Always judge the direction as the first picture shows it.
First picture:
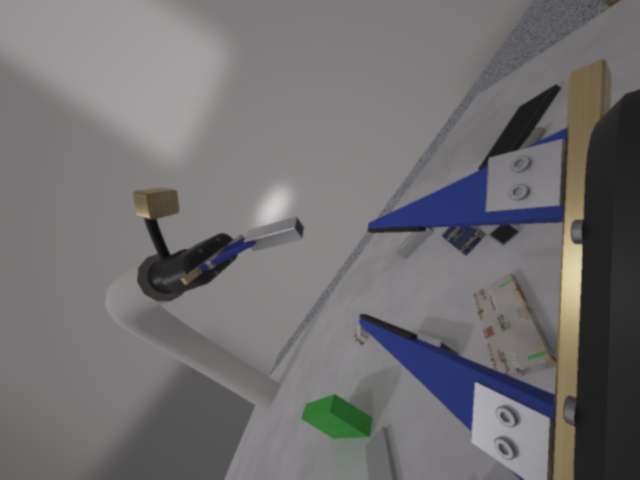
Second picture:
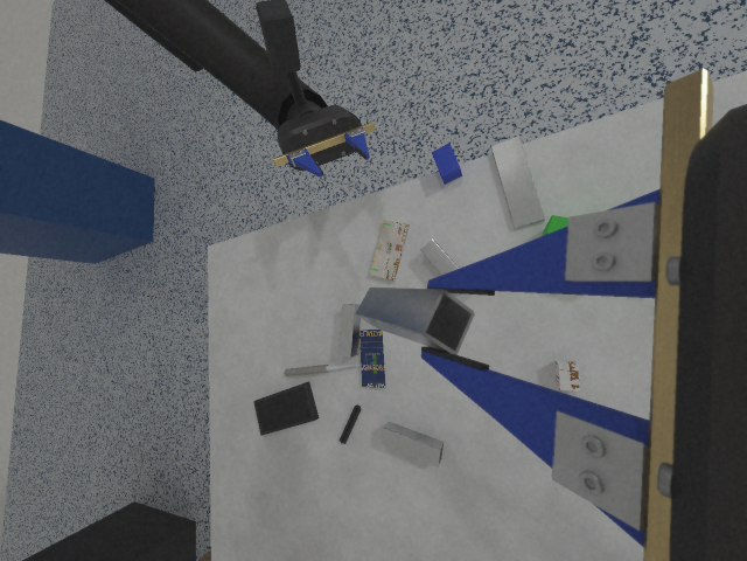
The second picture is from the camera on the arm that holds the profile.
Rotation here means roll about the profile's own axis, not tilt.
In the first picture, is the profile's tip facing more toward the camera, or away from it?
Toward
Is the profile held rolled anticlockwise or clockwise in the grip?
Anticlockwise
